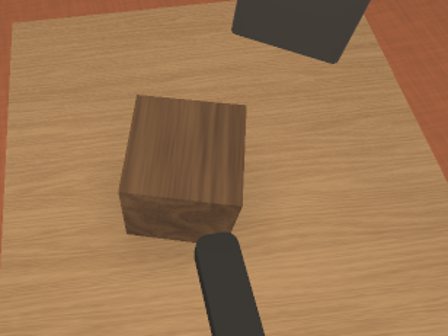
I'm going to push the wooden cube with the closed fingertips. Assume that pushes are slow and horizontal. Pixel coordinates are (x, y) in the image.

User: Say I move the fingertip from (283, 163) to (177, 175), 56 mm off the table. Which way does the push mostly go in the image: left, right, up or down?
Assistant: left

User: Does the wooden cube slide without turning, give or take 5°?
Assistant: No.
